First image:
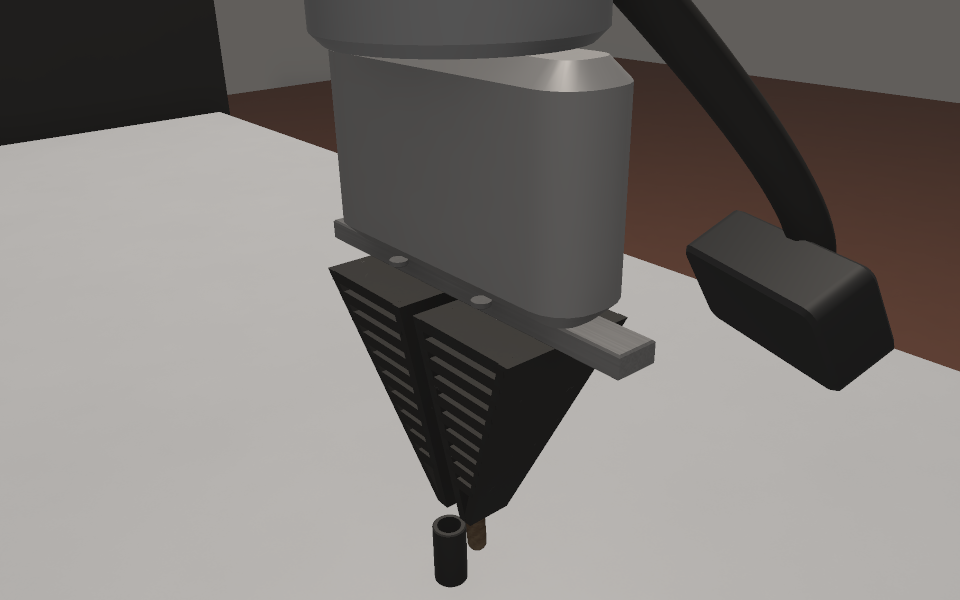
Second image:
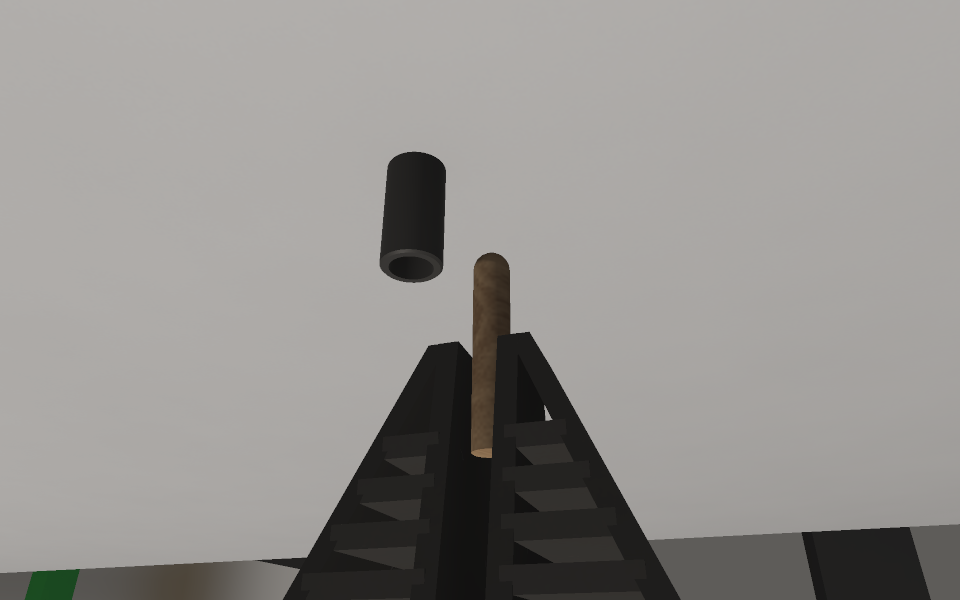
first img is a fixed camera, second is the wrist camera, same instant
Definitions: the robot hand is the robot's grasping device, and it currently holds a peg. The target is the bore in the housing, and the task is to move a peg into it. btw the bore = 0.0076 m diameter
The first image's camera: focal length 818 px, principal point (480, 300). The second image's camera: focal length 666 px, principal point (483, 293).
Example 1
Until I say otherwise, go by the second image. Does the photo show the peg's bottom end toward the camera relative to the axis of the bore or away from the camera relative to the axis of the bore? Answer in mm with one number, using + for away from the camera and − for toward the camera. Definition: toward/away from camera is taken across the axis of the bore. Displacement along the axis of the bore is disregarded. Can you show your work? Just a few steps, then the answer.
The second image: tip at (491, 255), bore at (411, 268)
The first image: tip at (477, 547), bore at (449, 524)
Let g be the gap along the axis, d the offset away from the second image's camera, and s the offset to the right in the second image
s ≈ 13.1 mm
In the second image it looks -2.9 mm out along the axis: 0.86 g + 0.51 d - 0.03 s = -2.9
In the first image it looks 8.3 mm across the axis (right is positive): -0.97 d + 0.26 s = 8.3
Solving: g = 0.1 mm, d = -5.0 mm
Answer: -5.0

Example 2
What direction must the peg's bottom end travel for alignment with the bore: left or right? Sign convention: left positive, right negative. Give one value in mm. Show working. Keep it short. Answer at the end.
Tip at (491, 255), bore at (411, 268)
Gap along the axis ≈ 0.2 mm
Pushed straight in, it lands at (491, 254)
Its miss has a component of 80.0 px right
Scale that way ≈ 6.1 px/mm
Offset = 80.0 / 6.1 = 13.1 mm
Answer: 13.1

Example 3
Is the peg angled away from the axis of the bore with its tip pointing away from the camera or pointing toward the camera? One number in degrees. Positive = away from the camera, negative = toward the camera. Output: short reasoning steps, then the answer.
If it were straight, the peg would be seen about 58° from end-on
It's seen about 60° from end-on
Its tail end leans 60 - 58 = 2° away from the camera, so its tip points toward the camera
Answer: -2

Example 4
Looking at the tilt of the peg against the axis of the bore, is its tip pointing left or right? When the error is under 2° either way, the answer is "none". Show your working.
Tip at (491, 255)
30 mm back along its center line: (491, 440)
If it were straight, that would be at (493, 438)
The difference has a component of 1.5 px left
At about 7.11 px/mm, that's 1.5 / 7.11 = 0.2 mm
Its tail end leans asin(0.2 / 30) = 0° that way
Answer: none
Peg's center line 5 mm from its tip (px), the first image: (476, 534)
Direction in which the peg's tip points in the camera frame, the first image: [0.06, 0.90, 0.42]
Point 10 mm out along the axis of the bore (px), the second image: (408, 322)
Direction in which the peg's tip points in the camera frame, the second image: [0.01, -0.90, 0.44]
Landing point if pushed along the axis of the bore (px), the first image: (477, 548)
